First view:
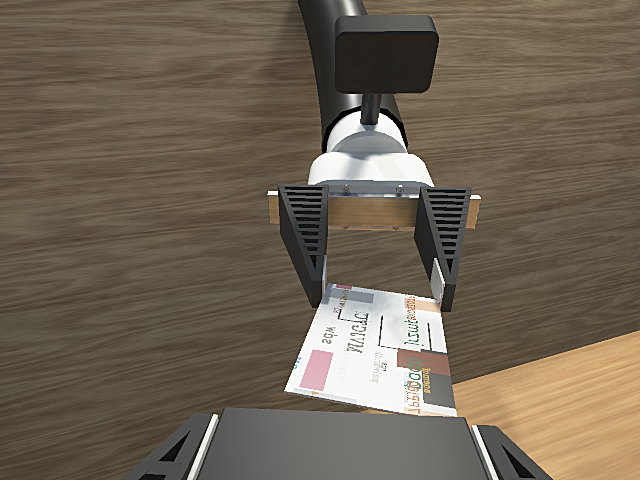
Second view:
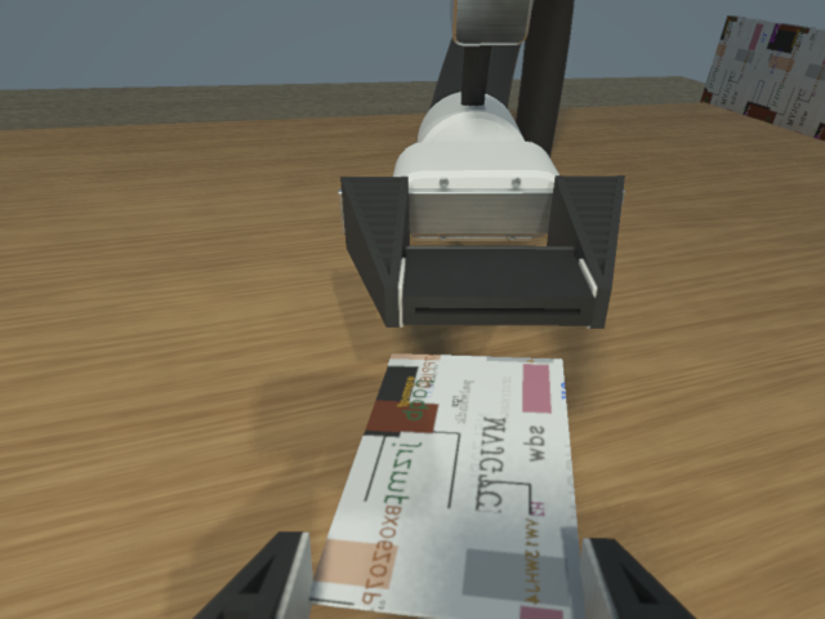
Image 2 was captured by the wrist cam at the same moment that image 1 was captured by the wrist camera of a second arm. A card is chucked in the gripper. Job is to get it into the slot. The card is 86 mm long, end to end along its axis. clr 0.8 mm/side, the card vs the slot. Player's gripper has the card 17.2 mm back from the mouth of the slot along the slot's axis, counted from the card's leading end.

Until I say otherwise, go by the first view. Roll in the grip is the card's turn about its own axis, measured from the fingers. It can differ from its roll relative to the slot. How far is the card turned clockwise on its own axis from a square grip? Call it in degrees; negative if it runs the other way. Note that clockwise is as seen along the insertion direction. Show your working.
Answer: Across its tip, its midline runs from (288, 393) to (453, 424)
Square in the fingers, that would run from (288, 397) to (454, 419)
So it's rolled about 4° counterclockwise
Answer: -4
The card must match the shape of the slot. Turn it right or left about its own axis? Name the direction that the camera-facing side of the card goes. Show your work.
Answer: Across its tip, its midline runs from (288, 393) to (453, 424)
Matched to the slot, that would run from (288, 397) to (454, 419)
So it's rolled about 4° right
Answer: Left
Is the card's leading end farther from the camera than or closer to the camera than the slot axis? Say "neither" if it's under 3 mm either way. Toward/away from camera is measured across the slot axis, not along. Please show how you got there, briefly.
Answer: The first view: tip at (368, 408), slot at (342, 429)
The second view: tip at (474, 357), slot at (497, 311)
Let g be the gap along the axis, d the offset away from the first view's camera, and s the offset to the right in the first view
s ≈ 7.8 mm
In the first view it looks 6.3 mm out along the axis: 0.66 g - 0.75 d + 0.03 s = 6.3
In the second view it looks 13.1 mm out along the axis: 0.53 g + 0.81 d - 0.24 s = 13.1
Solving: g = 17.3 mm, d = 7.2 mm
Answer: Farther
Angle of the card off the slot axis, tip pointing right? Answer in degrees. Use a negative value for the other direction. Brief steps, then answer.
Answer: Tip at (368, 408)
50 mm back along its center line: (378, 327)
If it were straight, that would be at (361, 327)
The difference has a component of 16.4 px right
At about 2.41 px/mm, that's 16.4 / 2.41 = 6.8 mm
Its back end leans asin(6.8 / 50) = 8° that way, so its tip points left
Answer: -8
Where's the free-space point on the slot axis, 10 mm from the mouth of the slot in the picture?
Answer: (342, 404)
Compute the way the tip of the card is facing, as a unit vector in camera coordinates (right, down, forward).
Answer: [-0.18, 0.31, -0.93]
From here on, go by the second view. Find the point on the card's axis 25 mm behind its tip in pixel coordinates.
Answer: (467, 408)
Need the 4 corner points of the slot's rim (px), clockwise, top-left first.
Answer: (414, 307), (580, 308), (579, 315), (414, 314)
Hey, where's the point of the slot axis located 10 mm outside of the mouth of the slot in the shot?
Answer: (499, 327)
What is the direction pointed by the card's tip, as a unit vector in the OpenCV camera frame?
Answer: [0.17, -0.51, 0.84]
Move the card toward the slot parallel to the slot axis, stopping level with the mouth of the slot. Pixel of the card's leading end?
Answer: (471, 327)
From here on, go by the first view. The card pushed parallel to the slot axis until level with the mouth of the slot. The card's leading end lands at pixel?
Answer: (372, 450)
